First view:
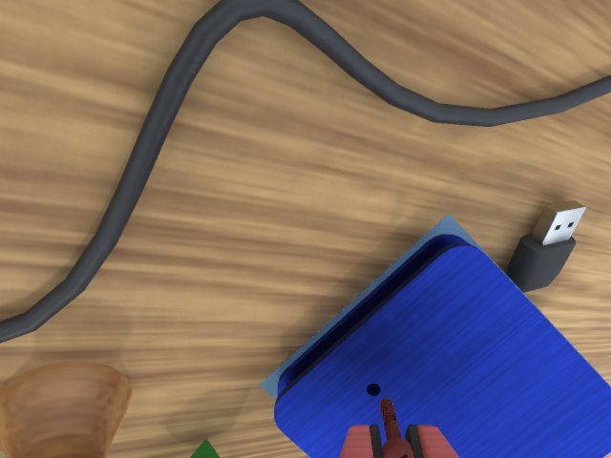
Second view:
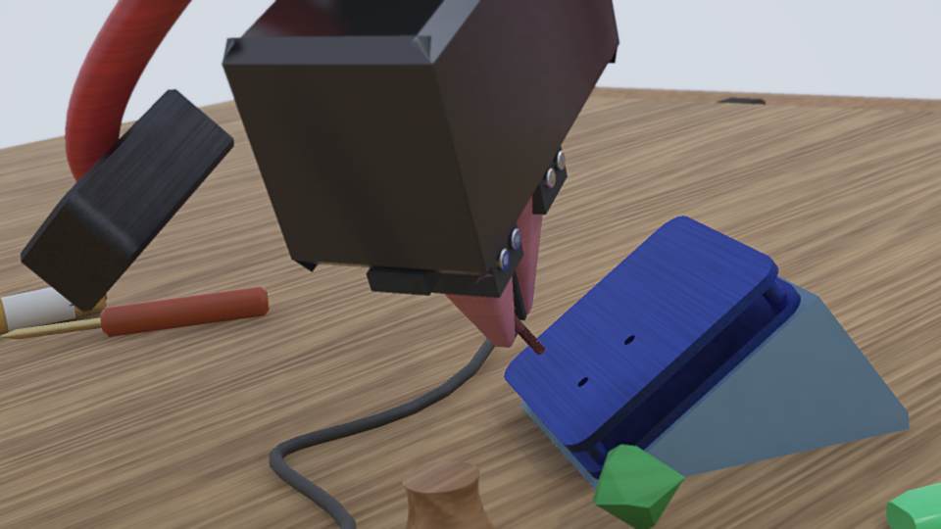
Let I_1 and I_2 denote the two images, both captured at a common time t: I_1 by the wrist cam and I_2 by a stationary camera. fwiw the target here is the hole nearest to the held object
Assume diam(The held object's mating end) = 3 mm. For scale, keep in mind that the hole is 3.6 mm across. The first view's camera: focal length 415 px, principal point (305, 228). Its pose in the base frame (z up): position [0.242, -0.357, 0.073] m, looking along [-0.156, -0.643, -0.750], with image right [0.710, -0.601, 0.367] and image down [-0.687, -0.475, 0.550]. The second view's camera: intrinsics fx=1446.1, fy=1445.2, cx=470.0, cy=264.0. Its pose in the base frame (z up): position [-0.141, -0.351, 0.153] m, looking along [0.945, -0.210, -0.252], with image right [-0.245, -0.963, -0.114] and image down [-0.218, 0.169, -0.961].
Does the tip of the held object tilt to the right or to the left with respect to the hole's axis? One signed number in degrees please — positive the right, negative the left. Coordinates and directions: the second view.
+1
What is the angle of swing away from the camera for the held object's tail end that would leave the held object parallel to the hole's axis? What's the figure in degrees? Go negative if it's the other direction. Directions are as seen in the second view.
+1
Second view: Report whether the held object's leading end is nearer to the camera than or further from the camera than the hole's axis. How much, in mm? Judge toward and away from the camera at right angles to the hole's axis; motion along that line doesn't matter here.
further, 3.9 mm
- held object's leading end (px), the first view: (386, 403)
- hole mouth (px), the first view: (373, 389)
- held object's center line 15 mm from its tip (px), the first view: (397, 452)
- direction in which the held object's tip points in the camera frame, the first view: [0.05, -0.20, 0.98]
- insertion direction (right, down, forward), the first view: [0.02, -0.20, 0.98]
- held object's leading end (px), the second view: (541, 351)
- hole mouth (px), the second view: (583, 382)
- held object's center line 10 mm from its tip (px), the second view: (517, 326)
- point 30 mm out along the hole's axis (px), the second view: (514, 302)
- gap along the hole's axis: 13.0 mm
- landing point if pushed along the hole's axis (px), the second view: (570, 384)
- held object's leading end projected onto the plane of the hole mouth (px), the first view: (377, 372)
